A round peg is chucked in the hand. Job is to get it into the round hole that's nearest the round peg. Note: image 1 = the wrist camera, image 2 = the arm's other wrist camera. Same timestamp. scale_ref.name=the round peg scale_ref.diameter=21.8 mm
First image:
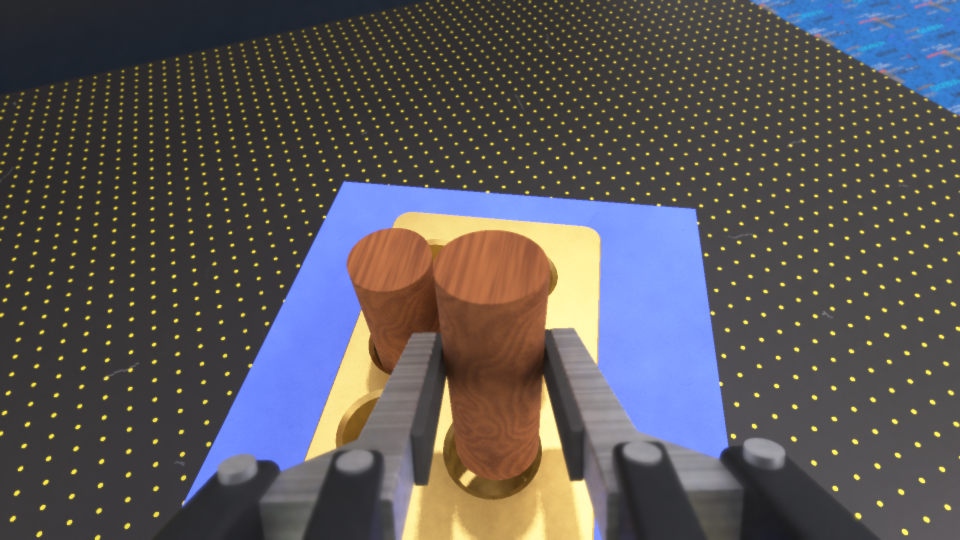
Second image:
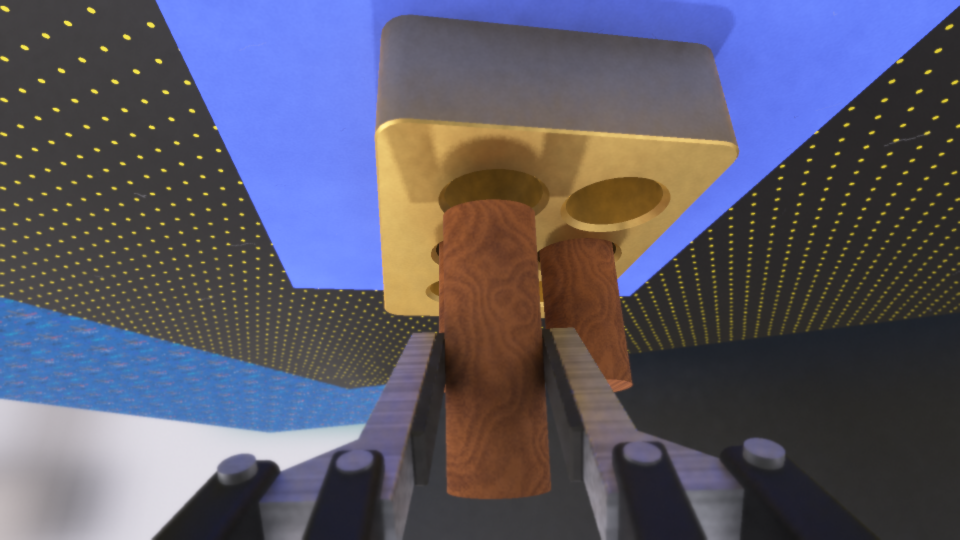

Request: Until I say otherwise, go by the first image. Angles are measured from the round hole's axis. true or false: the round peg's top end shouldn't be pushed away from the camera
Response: true
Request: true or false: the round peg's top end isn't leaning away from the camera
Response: false
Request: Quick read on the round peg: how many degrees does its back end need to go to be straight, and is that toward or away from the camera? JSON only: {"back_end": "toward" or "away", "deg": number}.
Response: {"back_end": "toward", "deg": 10}
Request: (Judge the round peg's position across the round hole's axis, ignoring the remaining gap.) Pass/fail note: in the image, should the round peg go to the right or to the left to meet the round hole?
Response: To the left
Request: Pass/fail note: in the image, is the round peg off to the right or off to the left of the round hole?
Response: Off to the right
